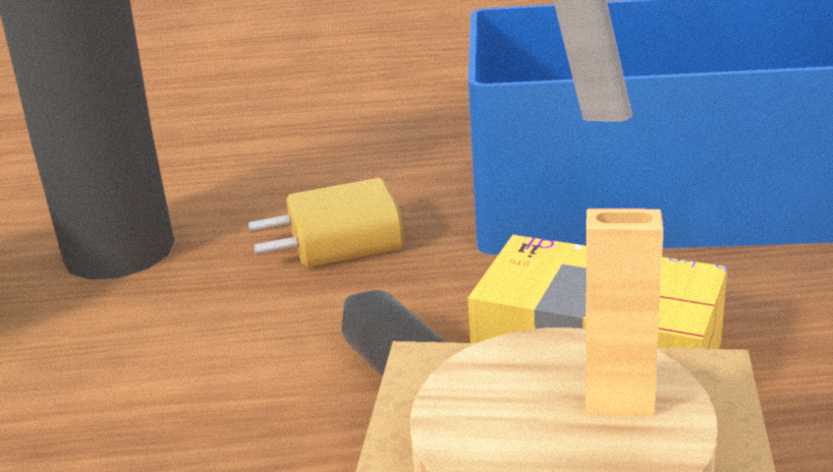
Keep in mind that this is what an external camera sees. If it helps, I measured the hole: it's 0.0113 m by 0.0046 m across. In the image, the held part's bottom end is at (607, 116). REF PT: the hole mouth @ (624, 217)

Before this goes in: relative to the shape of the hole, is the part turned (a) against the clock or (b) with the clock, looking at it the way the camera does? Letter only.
b

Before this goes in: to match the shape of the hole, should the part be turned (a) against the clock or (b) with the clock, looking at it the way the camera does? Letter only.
a

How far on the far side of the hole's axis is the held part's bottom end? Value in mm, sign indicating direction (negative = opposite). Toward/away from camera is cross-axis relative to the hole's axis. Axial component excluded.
+5.0

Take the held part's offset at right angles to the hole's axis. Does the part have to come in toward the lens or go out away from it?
in

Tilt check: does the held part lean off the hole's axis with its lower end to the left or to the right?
Right

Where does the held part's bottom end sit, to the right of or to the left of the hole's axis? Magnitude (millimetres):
3.7 mm left

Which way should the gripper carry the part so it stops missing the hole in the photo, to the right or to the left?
It should carry it to the right.
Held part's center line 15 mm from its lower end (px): (590, 45)
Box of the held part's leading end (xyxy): [583, 111, 631, 121]
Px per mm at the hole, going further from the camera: 2.4
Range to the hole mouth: 20.8 cm

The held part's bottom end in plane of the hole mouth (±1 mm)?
No
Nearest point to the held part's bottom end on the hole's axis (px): (626, 126)
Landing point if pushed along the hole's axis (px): (605, 205)
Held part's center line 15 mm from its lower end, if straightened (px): (608, 42)
